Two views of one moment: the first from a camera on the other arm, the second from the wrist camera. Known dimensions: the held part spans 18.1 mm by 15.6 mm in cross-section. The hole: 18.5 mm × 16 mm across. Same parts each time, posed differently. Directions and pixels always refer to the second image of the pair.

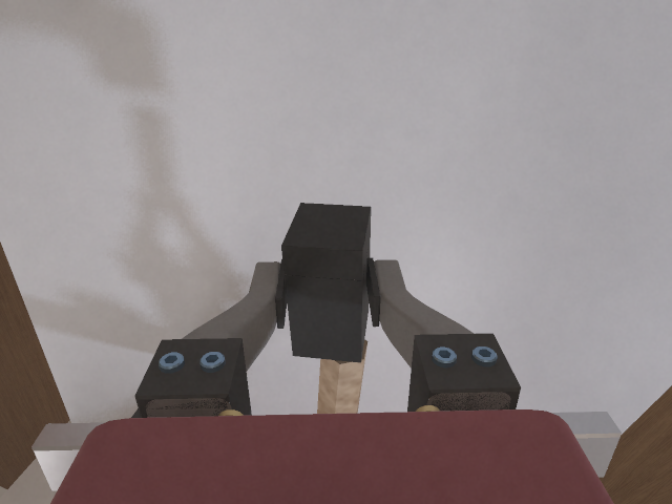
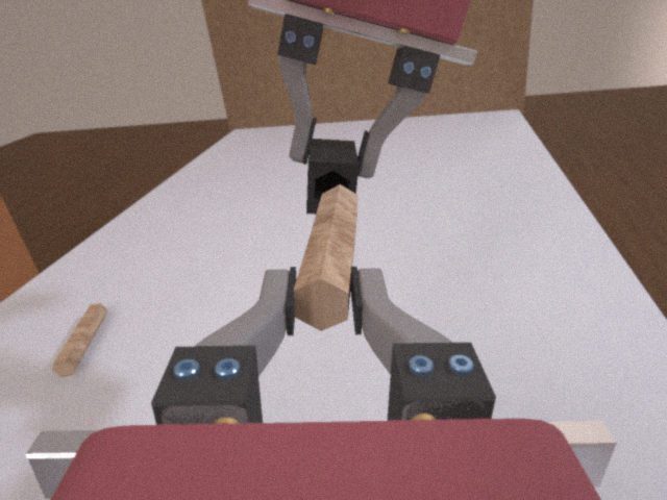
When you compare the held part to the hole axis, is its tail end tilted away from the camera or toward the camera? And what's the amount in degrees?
0°

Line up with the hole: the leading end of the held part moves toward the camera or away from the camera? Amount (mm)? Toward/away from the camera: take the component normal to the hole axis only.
4 mm toward
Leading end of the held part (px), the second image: [339, 204]
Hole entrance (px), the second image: [331, 189]

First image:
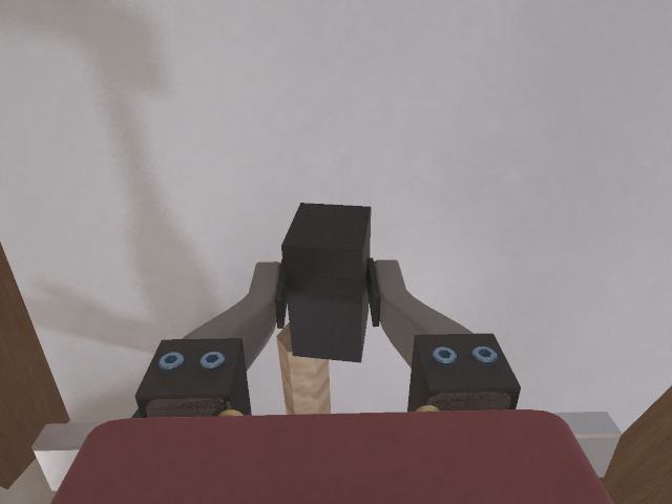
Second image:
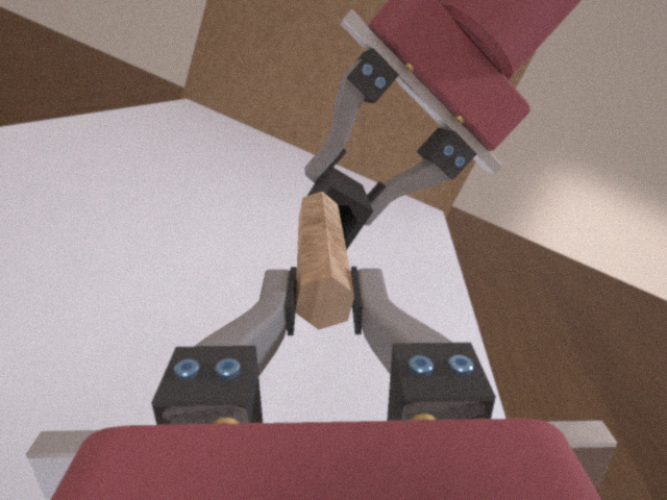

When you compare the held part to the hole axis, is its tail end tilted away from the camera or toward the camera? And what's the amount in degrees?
0°

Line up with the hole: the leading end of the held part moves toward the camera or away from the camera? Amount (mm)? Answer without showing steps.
7 mm away
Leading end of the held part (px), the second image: [317, 210]
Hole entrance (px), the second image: [337, 221]

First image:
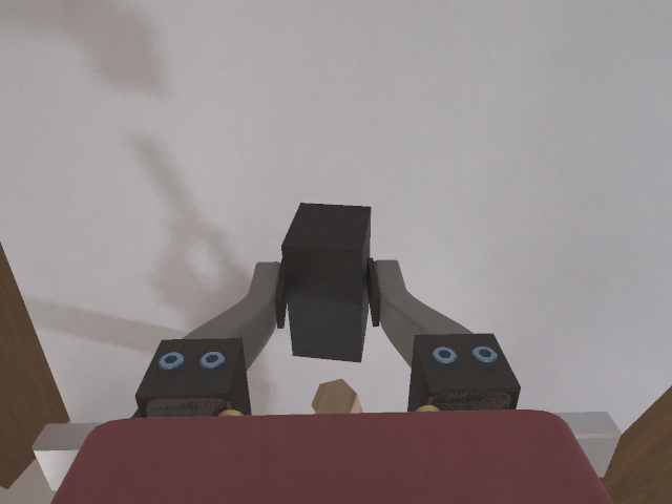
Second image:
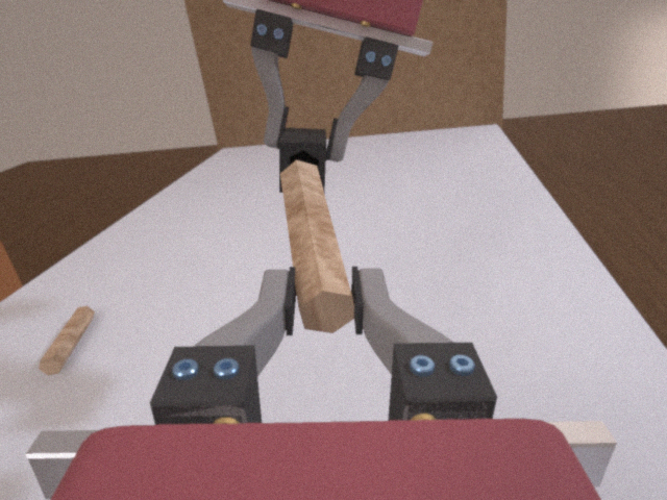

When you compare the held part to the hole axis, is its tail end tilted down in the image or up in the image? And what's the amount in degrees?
13° down

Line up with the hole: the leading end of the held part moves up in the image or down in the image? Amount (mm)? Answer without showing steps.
3 mm down
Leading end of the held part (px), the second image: [300, 179]
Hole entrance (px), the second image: [302, 168]

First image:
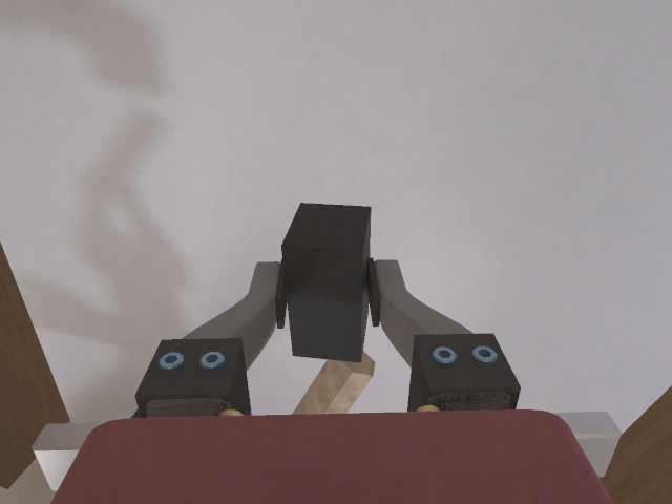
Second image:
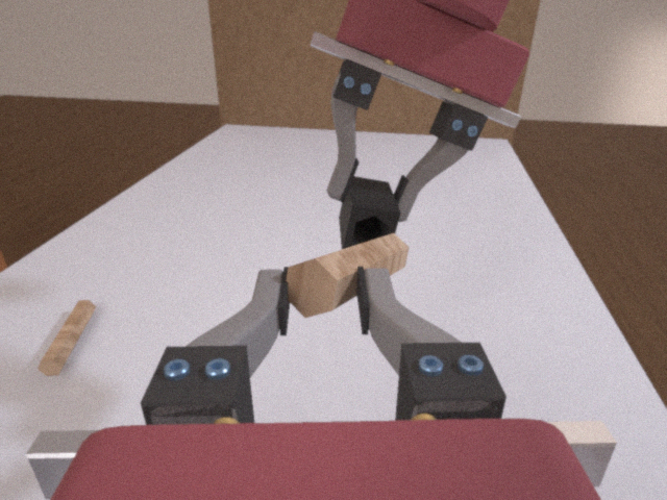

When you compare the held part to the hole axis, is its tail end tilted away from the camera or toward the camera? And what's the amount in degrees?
25° toward

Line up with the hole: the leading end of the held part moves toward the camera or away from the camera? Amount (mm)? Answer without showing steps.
5 mm toward
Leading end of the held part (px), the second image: [390, 252]
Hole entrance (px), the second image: [370, 233]

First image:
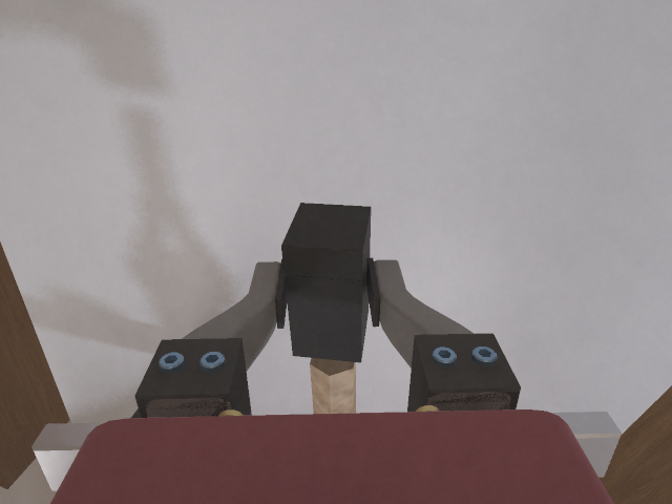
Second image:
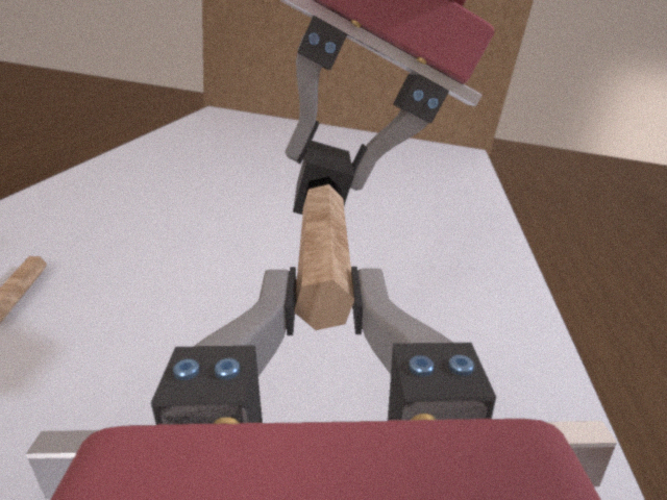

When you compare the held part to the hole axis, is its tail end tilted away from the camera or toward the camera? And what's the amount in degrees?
0°

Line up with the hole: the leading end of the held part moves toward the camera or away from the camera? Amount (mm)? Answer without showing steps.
0 mm
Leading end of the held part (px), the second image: [323, 203]
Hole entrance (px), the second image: [322, 194]

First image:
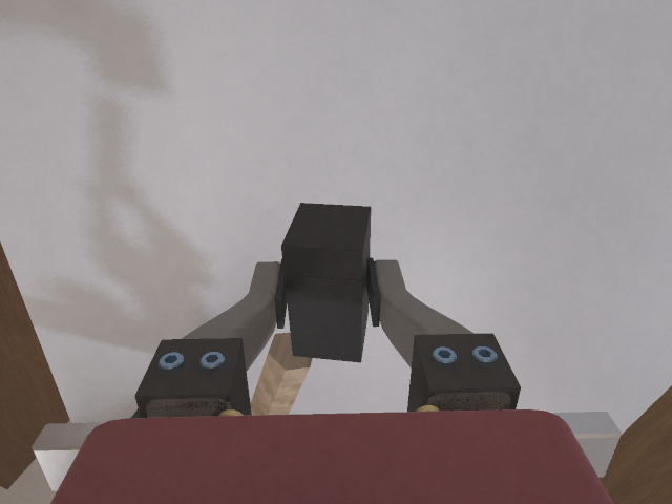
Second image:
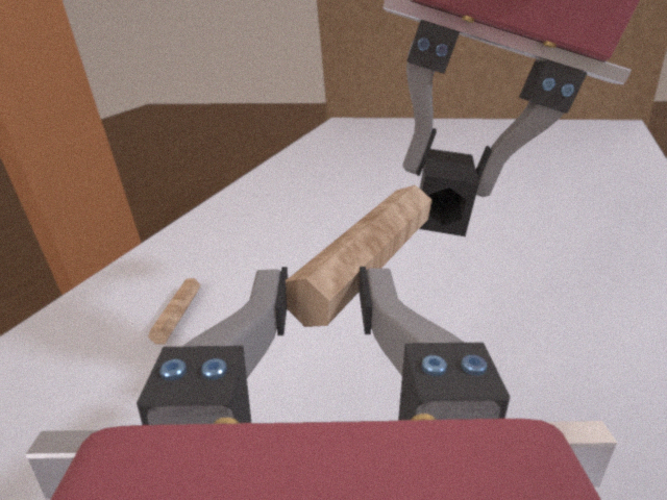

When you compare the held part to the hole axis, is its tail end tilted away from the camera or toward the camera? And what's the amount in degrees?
1° away

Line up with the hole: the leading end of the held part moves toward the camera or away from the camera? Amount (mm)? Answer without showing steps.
4 mm away
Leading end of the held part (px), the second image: [412, 204]
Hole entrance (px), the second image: [445, 207]
